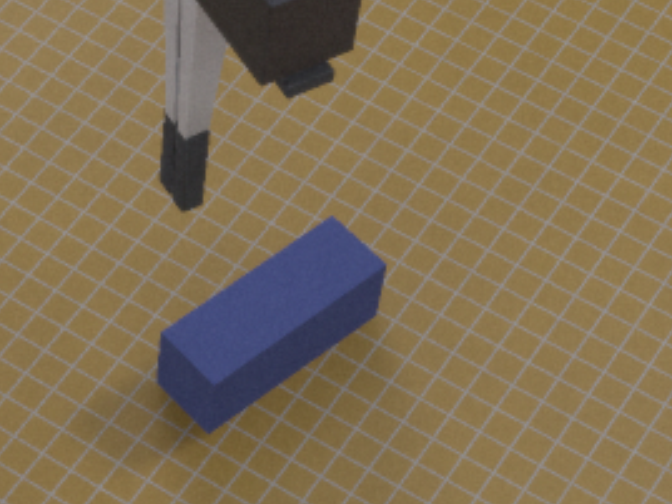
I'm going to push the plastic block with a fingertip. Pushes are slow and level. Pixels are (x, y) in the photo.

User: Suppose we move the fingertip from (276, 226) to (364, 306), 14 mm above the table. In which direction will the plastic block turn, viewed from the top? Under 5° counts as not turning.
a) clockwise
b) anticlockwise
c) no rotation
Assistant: a
